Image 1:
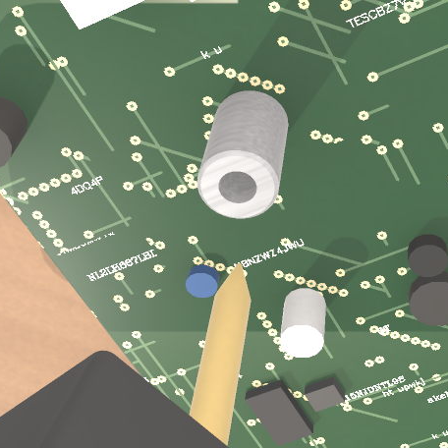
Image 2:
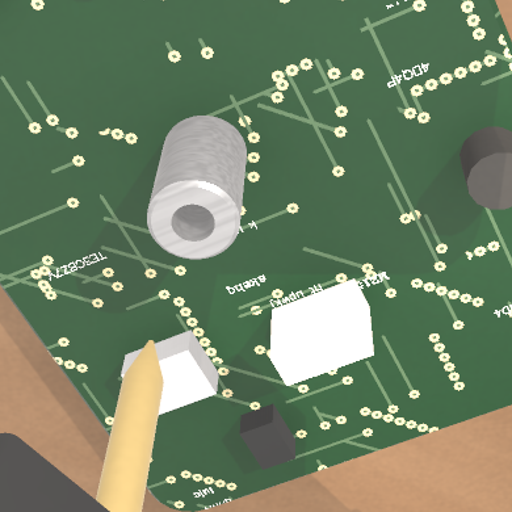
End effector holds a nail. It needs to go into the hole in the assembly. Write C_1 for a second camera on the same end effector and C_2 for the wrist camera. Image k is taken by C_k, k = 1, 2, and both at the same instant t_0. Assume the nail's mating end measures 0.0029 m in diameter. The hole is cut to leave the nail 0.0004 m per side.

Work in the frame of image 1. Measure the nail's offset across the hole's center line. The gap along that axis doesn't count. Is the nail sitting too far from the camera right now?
No

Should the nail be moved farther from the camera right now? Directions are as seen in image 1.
Yes

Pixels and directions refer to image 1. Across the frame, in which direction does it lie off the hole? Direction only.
right

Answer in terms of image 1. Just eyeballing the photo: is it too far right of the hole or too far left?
It's too far right.
